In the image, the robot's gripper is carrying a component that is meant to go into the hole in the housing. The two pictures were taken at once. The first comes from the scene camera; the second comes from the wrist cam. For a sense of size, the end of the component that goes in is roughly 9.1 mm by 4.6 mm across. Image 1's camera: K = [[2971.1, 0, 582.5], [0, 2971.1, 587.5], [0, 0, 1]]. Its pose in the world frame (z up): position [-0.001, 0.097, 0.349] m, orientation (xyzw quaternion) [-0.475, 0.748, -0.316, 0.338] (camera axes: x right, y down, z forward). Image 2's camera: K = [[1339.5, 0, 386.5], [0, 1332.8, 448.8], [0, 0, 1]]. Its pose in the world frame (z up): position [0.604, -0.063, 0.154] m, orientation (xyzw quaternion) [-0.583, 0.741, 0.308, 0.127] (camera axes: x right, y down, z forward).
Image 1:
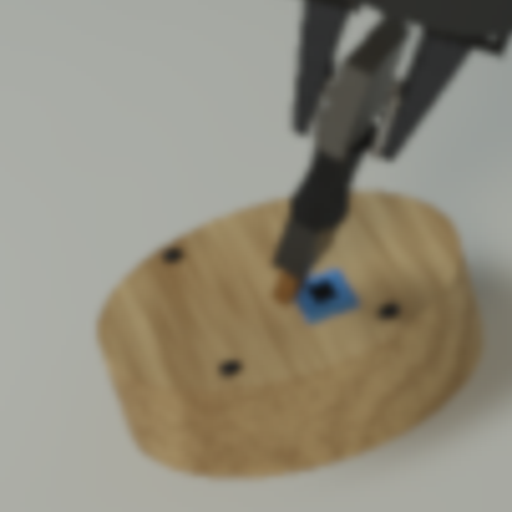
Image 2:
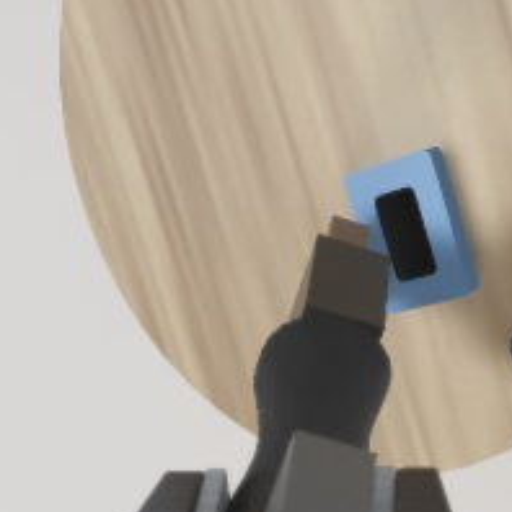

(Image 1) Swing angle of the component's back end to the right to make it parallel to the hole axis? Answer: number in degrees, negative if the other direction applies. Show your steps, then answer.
Tip at (287, 292)
50 mm back along its center line: (344, 136)
If it were straight, that would be at (227, 97)
The difference has a component of 100.3 px to the right
At about 4.61 px/mm, that's 100.3 / 4.61 = 21.8 mm
Its back end leans asin(21.8 / 50) = 26° that way, so its tip points to the left
=> -26

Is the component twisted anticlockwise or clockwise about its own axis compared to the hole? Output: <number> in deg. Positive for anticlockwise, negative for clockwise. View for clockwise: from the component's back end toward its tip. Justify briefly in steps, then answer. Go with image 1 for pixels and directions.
Across its tip, its midline runs from (279, 288) to (296, 297)
Matched to the hole, that would run from (278, 293) to (296, 292)
So it's rolled about 43° clockwise
=> -43

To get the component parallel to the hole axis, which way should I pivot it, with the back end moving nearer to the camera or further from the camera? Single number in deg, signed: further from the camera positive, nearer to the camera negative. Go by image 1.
23

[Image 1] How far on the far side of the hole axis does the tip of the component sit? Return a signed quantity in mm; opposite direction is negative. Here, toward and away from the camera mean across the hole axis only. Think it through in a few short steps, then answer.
Image 1: tip at (287, 292), hole at (322, 291)
Image 2: tip at (340, 252), hole at (405, 235)
Let g be the gap along the axis, d the offset away from image 1's camera, and s the offset to the right in image 1
s ≈ -7.7 mm
In image 1 it looks 1.9 mm out along the axis: 0.88 g + 0.47 d = 1.9
In image 2 it looks -0.5 mm across the axis (down is positive): -0.99 d + 0.15 s = -0.5
Solving: g = 2.5 mm, d = -0.7 mm
=> -0.7

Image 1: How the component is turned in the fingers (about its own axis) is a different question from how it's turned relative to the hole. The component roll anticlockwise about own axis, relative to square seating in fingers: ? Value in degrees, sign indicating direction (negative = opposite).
-21
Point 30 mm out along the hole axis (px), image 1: (288, 176)
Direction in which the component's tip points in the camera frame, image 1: [-0.32, 0.60, 0.73]
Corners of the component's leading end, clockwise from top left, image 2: (333, 214), (369, 226), (346, 288), (311, 277)
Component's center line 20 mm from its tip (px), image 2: (327, 339)
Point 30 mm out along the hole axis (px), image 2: (238, 291)
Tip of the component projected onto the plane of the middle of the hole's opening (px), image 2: (352, 248)
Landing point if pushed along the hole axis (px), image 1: (290, 302)

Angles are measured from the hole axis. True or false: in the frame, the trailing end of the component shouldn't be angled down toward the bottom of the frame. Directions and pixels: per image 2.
True

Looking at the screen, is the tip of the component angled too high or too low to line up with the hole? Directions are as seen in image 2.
Too high

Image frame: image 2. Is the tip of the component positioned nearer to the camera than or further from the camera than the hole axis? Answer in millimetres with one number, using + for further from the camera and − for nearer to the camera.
7.7

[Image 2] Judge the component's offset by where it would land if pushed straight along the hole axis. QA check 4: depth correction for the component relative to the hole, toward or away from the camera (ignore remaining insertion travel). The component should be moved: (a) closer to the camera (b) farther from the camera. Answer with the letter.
a
